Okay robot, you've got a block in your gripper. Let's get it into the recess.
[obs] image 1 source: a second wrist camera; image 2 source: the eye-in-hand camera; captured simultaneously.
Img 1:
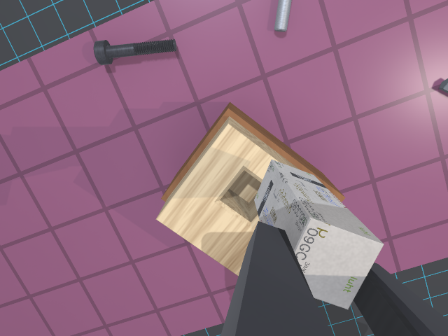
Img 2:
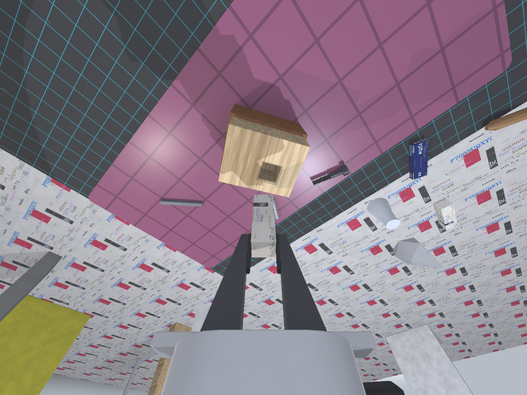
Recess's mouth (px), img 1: [247, 198]
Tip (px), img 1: [283, 187]
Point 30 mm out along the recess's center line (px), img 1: [250, 225]
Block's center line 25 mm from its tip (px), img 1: [297, 210]
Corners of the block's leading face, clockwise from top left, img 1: [271, 159], [313, 174], [294, 214], [254, 199]
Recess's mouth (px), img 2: [269, 173]
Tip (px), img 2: [263, 201]
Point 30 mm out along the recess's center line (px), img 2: [271, 188]
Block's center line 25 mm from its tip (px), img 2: [263, 219]
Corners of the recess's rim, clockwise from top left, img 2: [263, 162], [281, 167], [275, 183], [258, 179]
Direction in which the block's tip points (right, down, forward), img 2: [0.00, -0.59, 0.81]
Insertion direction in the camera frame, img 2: [-0.03, -0.56, 0.83]
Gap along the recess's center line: 25 mm
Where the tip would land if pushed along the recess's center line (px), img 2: [262, 188]
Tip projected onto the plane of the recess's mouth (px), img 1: [275, 170]
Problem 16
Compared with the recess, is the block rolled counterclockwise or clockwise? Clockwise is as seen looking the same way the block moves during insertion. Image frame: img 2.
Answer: Counterclockwise
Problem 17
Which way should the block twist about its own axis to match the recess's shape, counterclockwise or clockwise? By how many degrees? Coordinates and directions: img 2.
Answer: 16° clockwise
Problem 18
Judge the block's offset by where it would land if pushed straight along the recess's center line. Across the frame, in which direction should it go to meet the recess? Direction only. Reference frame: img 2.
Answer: right
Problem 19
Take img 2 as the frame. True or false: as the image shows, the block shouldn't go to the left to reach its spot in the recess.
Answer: True
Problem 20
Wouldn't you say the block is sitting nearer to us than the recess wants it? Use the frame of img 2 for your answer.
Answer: No
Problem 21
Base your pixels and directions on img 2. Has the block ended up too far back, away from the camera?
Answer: Yes
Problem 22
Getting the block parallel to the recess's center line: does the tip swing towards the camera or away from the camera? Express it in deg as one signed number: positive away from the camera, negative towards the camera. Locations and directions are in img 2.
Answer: +2
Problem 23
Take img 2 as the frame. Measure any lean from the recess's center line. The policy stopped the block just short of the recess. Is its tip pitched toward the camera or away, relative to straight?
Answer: Its tip is pitched toward the camera.
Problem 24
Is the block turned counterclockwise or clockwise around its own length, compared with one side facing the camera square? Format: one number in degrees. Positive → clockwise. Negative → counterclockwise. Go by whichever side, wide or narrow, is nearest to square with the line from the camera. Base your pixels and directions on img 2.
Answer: 0
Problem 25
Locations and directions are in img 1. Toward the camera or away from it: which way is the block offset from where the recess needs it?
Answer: Toward
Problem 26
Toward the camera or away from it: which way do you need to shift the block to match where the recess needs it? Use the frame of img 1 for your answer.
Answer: Away
